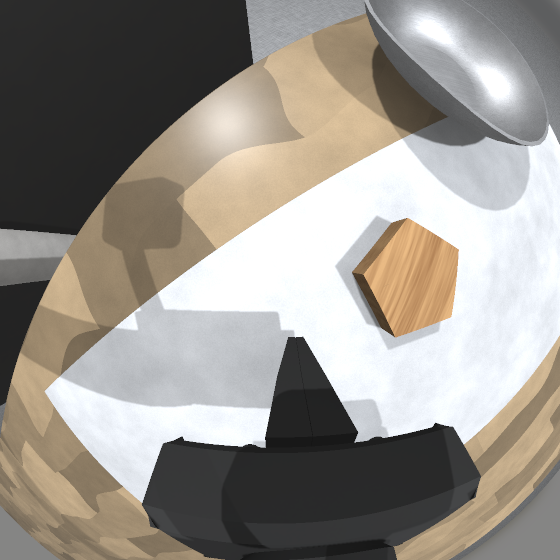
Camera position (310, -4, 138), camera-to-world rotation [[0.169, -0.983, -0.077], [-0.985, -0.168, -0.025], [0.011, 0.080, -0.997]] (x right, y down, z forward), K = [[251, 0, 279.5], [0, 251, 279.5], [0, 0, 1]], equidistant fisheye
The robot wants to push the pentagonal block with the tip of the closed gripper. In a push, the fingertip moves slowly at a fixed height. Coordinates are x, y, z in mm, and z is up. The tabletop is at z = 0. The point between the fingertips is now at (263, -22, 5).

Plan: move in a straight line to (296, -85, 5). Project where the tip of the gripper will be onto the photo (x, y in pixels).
(407, 308)

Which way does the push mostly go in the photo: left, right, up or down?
right

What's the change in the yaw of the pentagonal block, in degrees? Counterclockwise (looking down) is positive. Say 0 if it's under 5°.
29

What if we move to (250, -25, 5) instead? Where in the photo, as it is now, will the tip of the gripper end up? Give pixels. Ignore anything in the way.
(294, 370)

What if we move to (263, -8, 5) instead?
(268, 344)
